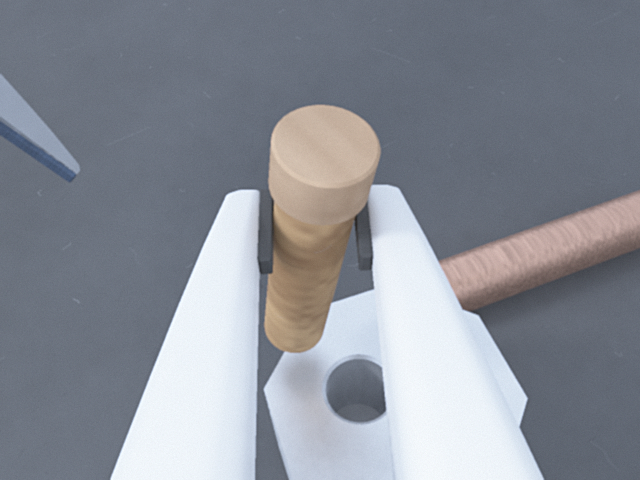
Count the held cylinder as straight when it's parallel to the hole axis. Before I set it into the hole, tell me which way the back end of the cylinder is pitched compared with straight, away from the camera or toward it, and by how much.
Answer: Toward the camera by 4°

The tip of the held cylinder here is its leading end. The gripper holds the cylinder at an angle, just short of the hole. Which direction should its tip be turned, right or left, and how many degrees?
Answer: Right, 8 degrees

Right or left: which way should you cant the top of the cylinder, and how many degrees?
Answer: Left, 8 degrees

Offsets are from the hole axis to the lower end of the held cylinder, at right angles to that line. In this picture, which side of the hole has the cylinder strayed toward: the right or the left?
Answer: It has strayed toward the left.

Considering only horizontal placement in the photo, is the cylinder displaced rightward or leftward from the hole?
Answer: It's displaced leftward.

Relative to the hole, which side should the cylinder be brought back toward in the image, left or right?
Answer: Right

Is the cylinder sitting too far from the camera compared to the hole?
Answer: Yes

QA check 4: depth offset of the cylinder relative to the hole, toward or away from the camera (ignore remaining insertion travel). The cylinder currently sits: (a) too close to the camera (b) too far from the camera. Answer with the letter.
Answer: b

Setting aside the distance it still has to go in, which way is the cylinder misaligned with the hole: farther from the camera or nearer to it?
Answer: Farther
